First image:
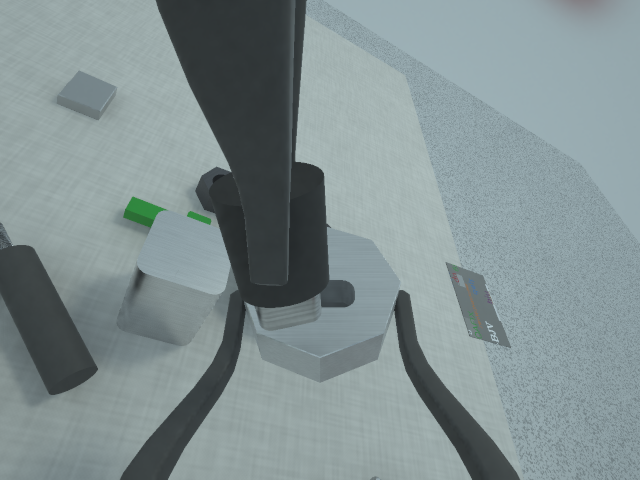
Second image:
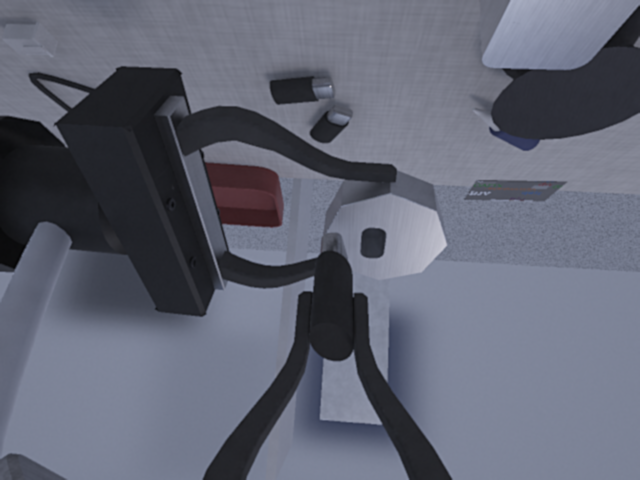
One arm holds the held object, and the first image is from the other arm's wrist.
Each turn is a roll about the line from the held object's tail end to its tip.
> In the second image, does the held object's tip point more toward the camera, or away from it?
Away
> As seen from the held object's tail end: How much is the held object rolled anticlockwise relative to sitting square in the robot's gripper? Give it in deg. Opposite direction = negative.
13
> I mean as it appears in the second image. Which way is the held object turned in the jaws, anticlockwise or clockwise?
Anticlockwise
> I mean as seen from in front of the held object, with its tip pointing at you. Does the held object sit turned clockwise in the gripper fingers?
Yes
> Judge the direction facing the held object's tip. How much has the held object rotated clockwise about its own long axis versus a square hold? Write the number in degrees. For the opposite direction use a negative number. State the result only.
13
